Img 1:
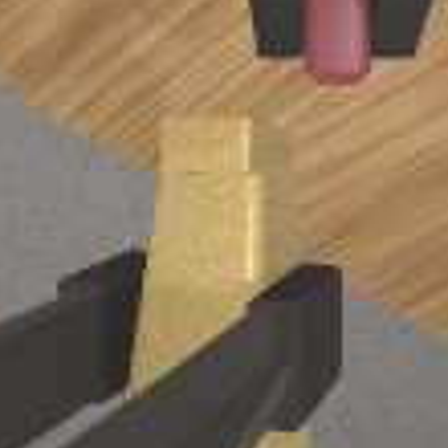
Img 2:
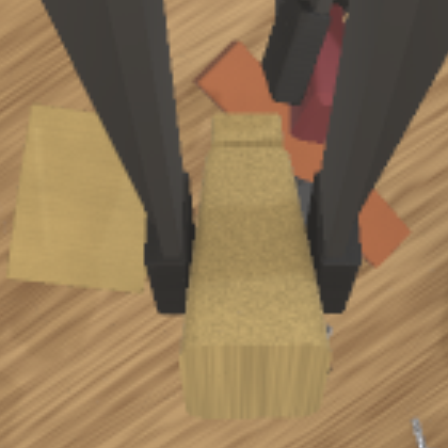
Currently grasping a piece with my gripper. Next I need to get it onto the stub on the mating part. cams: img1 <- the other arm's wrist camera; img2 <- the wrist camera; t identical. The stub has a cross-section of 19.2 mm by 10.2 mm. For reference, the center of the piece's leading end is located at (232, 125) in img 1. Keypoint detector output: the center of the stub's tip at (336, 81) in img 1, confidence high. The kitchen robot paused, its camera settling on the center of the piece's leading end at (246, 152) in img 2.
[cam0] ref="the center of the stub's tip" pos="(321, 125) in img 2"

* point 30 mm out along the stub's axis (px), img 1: (335, 264)
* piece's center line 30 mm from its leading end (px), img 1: (223, 304)
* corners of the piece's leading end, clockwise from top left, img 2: (211, 113), (281, 112), (277, 187), (214, 188)
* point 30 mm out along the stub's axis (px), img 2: (329, 237)
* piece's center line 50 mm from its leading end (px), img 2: (252, 337)
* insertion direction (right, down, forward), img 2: [0.01, -0.92, 0.39]
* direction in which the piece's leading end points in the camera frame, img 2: [0.00, -0.82, 0.58]
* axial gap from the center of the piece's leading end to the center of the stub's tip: 8 mm
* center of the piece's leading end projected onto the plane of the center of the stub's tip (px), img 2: (245, 125)
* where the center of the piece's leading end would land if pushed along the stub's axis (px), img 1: (232, 80)

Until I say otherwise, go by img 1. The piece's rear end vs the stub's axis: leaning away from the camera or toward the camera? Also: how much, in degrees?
toward, 12°

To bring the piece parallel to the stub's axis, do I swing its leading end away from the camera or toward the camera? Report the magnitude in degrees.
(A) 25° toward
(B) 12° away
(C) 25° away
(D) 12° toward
D

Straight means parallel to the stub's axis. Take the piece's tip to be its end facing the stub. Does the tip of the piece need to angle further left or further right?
Further left

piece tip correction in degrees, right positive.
-3

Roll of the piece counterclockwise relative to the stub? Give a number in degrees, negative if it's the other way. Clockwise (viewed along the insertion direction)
+16

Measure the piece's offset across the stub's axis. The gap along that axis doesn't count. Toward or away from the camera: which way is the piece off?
Away from the camera

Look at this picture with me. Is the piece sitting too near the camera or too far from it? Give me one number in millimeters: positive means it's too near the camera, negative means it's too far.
-6 mm

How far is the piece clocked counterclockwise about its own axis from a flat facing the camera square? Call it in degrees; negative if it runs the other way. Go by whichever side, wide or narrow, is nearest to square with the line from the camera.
+21

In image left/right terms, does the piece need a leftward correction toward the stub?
No

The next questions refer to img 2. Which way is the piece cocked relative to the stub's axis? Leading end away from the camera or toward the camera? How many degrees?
away, 12°

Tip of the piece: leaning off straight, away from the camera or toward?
Away
